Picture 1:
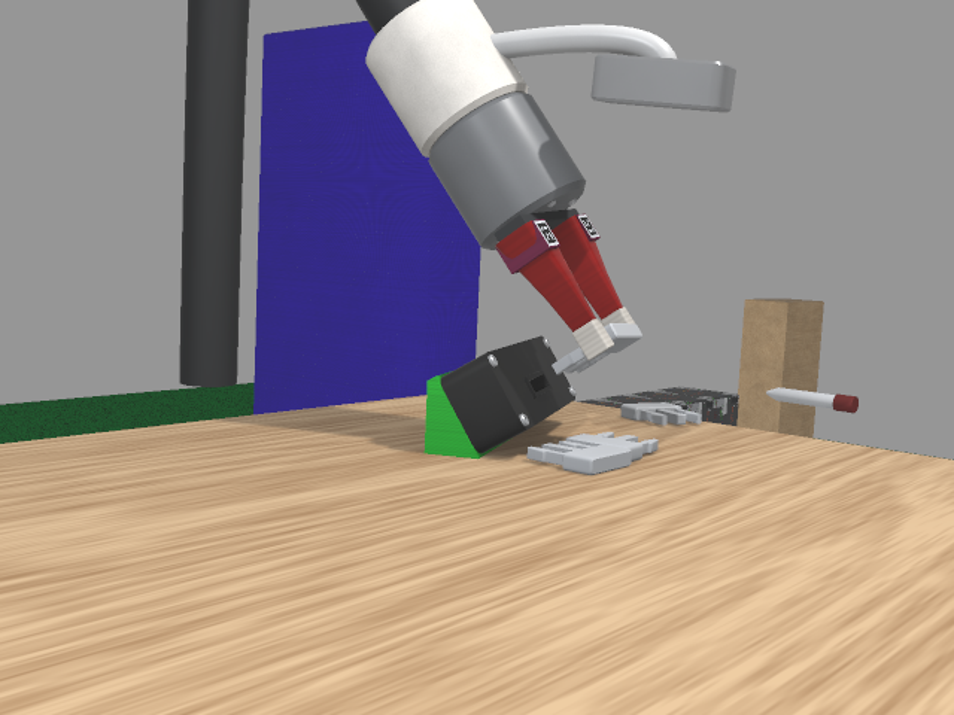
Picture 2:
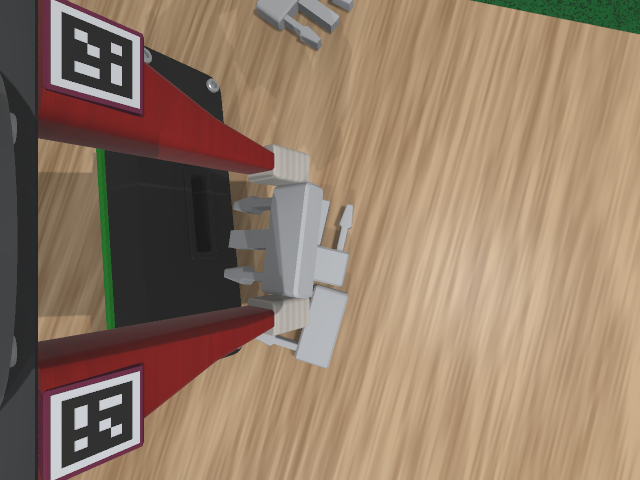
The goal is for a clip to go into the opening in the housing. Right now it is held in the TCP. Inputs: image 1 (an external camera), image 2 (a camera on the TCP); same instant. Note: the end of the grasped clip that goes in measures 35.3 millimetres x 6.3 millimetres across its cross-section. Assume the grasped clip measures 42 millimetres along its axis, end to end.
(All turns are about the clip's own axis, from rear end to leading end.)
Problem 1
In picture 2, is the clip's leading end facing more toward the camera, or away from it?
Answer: away
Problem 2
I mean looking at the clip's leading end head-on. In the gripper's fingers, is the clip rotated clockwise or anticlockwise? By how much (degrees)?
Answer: 9 degrees anticlockwise
